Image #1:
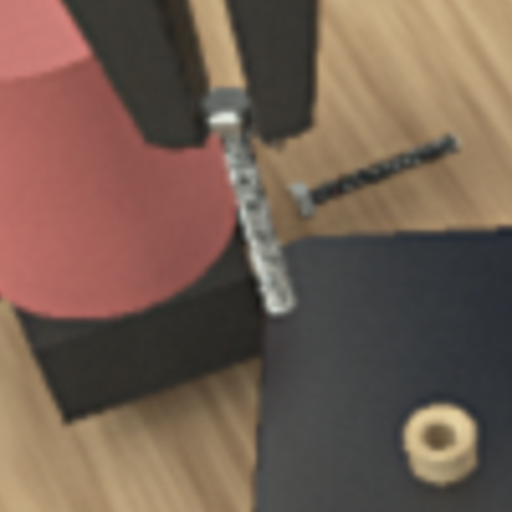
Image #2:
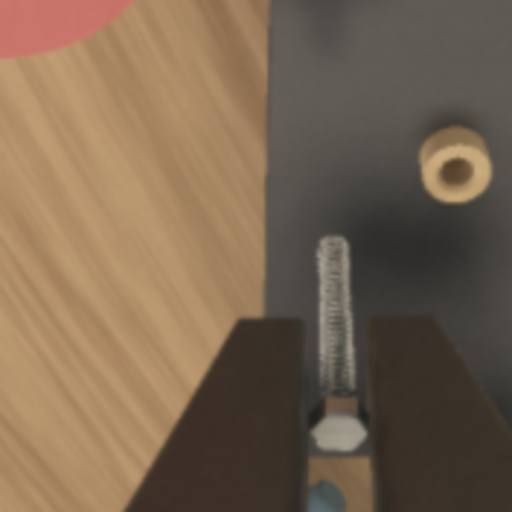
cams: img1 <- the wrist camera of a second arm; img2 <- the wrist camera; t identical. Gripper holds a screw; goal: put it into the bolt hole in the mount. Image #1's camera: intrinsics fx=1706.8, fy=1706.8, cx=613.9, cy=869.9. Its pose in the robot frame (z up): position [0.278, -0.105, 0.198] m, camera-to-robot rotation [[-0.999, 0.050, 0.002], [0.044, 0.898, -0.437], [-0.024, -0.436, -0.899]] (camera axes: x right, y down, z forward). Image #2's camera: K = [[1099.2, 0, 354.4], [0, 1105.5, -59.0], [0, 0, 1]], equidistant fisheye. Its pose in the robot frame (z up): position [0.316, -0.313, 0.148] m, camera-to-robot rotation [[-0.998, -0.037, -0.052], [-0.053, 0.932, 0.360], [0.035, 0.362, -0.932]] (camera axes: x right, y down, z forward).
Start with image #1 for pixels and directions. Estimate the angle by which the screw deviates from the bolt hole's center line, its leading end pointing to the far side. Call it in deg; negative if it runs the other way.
0
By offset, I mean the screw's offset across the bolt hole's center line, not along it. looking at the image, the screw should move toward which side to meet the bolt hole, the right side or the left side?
the right side
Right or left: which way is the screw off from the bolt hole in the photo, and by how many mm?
Left, 14.5 mm
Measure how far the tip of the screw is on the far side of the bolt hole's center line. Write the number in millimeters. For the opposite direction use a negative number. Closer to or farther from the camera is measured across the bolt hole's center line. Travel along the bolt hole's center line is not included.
5.9
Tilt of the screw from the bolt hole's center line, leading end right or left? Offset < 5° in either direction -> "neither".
neither
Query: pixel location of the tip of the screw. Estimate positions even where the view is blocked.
[280, 304]
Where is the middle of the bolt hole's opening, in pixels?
[439, 433]
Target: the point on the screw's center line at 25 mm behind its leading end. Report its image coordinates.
[229, 115]
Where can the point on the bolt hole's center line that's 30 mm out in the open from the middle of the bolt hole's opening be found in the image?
[406, 240]
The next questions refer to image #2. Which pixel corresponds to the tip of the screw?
[333, 246]
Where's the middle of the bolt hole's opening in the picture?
[457, 174]
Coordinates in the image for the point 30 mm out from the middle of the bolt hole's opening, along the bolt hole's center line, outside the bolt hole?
[492, 340]
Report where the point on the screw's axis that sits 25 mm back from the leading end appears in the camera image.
[339, 420]
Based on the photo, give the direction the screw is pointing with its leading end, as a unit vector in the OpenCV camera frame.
[-0.04, -0.36, 0.93]
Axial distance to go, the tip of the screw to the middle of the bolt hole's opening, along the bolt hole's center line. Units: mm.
18.8 mm
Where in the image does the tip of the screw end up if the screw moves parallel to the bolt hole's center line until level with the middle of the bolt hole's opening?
[330, 149]
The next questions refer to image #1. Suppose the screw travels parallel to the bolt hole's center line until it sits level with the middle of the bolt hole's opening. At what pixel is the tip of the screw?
[311, 419]
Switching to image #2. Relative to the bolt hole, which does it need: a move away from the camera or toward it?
away
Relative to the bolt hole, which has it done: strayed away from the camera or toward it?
toward
